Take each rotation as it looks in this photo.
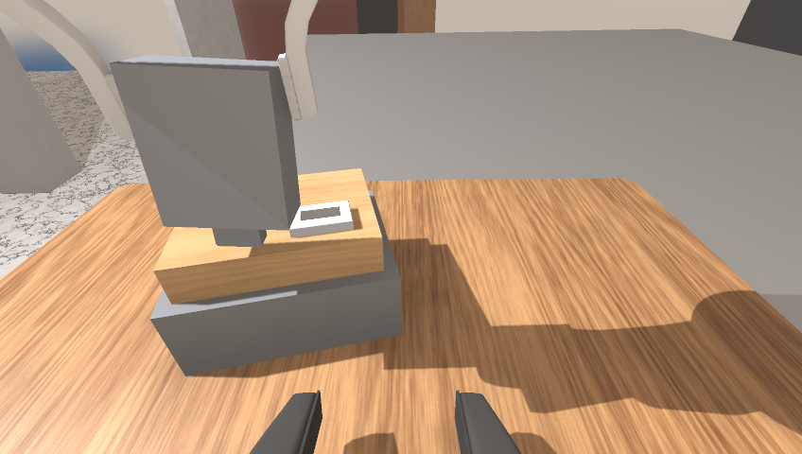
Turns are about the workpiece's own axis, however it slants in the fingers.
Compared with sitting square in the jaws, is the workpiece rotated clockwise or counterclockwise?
Clockwise
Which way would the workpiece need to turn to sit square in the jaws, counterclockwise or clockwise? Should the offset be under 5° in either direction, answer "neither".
Counterclockwise
